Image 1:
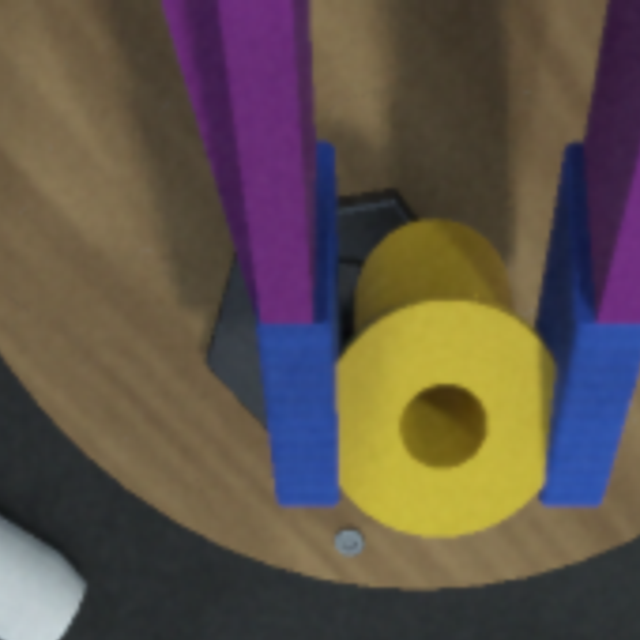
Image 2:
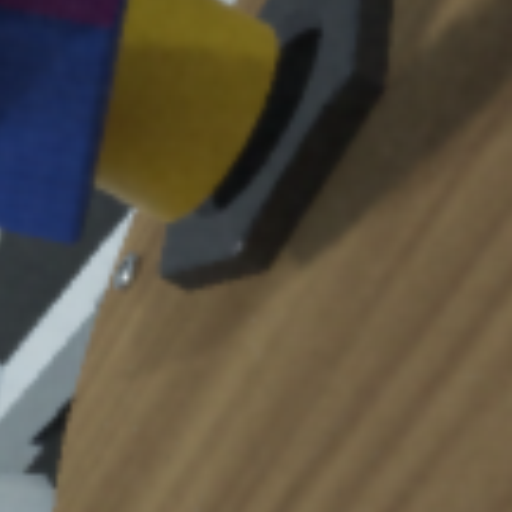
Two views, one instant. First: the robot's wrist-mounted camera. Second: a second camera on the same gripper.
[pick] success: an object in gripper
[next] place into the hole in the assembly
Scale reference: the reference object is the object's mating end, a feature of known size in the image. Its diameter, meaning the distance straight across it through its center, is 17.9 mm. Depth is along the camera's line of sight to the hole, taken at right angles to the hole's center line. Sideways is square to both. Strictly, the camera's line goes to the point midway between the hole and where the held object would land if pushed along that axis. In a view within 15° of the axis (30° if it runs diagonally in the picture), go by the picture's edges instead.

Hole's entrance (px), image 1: [342, 345]
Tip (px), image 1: [433, 303]
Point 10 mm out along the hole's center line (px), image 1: [338, 385]
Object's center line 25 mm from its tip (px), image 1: [441, 404]
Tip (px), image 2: [211, 124]
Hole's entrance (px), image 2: [253, 114]
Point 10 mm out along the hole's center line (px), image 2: [163, 66]
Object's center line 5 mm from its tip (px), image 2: [163, 98]
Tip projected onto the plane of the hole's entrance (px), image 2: [282, 161]
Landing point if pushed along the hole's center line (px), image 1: [432, 275]

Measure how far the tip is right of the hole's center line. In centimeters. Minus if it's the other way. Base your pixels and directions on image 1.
1.06

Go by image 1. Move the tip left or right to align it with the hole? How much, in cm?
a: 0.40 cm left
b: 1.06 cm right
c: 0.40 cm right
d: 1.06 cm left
d

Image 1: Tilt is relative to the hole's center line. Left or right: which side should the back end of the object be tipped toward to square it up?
Left

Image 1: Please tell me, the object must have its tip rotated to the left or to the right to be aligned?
To the right.

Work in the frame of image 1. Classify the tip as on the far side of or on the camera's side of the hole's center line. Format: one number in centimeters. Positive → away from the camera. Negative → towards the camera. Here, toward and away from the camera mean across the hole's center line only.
-0.89

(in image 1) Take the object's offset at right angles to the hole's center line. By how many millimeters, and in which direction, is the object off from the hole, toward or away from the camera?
8.9 mm toward the camera
